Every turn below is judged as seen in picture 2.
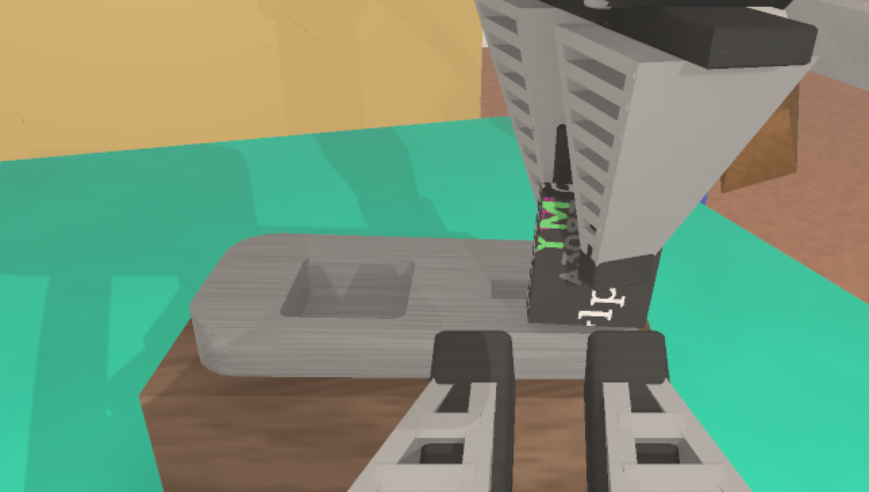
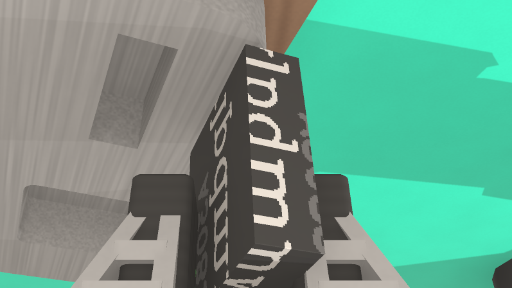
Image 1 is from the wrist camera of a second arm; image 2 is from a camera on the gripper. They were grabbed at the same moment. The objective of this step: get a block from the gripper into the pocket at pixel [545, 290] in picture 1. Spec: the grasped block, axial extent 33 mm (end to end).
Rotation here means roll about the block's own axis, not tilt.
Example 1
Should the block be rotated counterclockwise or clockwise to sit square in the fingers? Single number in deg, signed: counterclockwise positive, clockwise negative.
20

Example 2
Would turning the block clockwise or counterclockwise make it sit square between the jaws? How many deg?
20° counterclockwise
